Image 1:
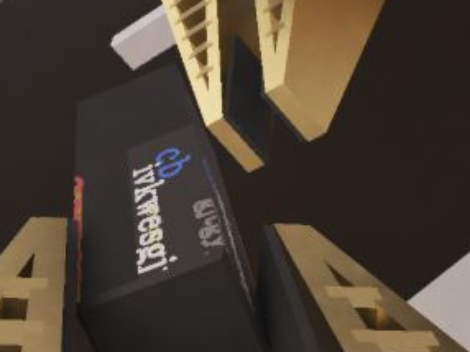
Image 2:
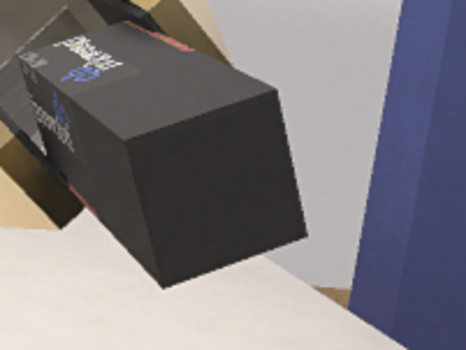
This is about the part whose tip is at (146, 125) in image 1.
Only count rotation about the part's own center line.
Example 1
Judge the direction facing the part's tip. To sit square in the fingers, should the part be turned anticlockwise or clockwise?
anticlockwise
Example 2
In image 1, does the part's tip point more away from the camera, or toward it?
away
